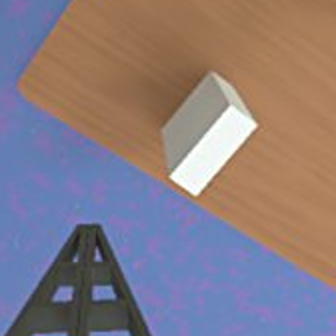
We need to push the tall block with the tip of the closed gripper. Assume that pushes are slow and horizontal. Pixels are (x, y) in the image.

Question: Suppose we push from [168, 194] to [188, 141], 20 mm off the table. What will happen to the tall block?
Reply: It slides along with almost no turn.
